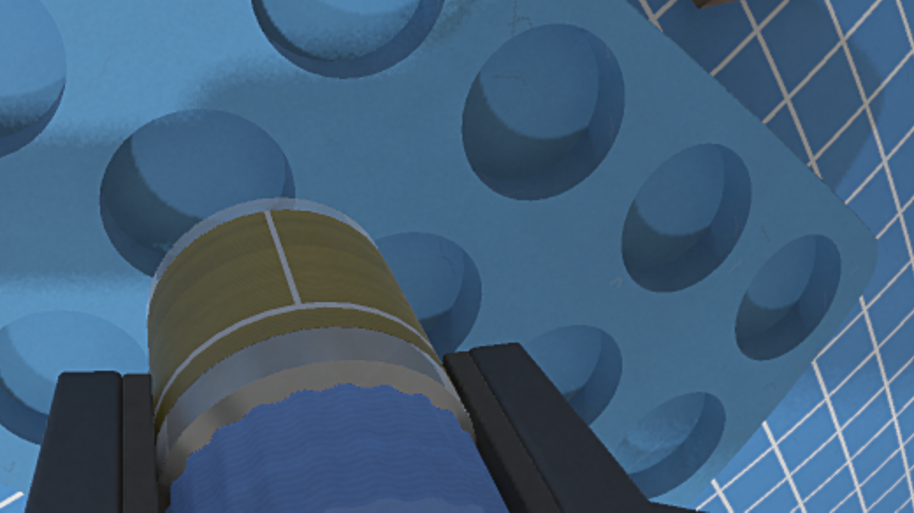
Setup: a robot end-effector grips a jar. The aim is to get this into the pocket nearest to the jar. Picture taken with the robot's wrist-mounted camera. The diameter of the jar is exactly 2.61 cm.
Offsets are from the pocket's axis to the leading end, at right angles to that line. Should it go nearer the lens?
No
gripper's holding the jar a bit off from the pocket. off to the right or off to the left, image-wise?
to the right
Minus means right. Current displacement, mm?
-5.6 mm
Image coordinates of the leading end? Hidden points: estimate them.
(267, 298)
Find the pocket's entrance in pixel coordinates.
(198, 201)
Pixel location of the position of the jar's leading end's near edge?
(248, 210)
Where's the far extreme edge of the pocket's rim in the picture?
(217, 283)
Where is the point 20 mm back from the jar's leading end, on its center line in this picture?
(299, 412)
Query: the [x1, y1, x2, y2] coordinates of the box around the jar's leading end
[165, 208, 366, 379]
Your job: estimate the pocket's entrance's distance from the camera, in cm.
13.0 cm
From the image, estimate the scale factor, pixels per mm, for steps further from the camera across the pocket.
6.2
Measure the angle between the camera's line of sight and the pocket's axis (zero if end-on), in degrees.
25
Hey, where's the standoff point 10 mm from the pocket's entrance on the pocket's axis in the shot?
(203, 232)
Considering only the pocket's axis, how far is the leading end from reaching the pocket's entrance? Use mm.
35.5 mm
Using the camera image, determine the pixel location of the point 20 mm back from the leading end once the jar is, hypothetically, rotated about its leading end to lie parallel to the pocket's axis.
(299, 412)
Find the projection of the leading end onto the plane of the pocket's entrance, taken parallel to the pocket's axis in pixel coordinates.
(230, 171)
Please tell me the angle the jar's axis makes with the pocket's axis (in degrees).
0
